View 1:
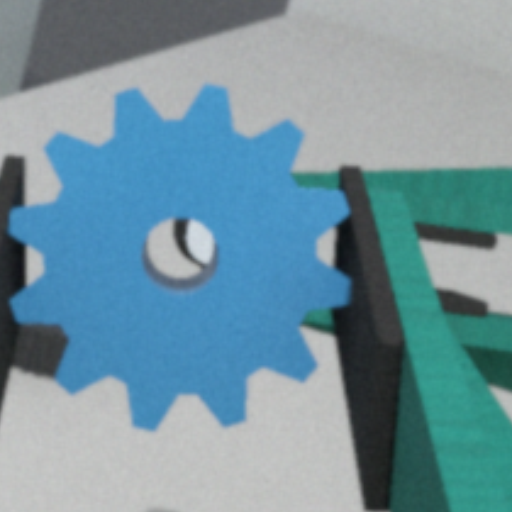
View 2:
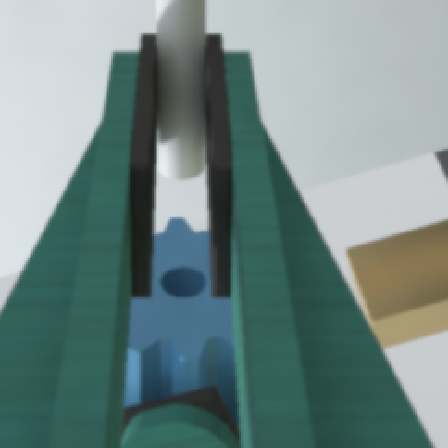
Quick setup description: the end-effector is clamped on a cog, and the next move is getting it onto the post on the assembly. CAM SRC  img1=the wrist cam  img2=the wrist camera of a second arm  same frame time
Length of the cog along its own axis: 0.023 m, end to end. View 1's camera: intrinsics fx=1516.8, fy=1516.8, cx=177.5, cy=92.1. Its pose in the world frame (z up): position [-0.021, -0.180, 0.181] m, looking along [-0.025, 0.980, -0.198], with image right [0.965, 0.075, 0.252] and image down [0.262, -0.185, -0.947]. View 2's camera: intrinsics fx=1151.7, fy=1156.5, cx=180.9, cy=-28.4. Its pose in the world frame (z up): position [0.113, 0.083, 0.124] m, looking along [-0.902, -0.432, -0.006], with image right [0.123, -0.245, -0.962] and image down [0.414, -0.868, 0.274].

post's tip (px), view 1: [213, 238]
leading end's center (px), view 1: [180, 244]
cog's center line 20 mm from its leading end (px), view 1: [180, 254]
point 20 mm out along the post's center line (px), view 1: [215, 245]
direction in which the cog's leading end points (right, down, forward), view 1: [0.00, 0.05, 1.00]
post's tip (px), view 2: [181, 166]
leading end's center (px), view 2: [183, 282]
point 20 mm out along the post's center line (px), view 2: [181, 285]
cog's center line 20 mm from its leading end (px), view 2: [183, 387]
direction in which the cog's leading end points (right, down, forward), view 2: [0.00, -0.91, -0.41]
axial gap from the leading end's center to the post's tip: 23 mm
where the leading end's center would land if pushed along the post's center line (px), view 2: [183, 151]
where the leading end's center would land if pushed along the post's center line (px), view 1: [182, 236]

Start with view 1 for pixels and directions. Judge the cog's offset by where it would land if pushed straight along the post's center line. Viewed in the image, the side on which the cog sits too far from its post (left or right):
Left

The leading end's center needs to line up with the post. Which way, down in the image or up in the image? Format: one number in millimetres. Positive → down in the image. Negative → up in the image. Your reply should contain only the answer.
0
